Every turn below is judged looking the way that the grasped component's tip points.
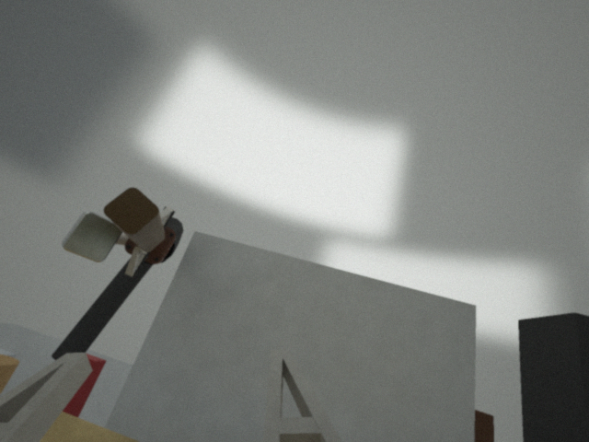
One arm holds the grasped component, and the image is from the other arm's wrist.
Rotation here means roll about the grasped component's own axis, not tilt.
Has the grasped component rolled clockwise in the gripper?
no
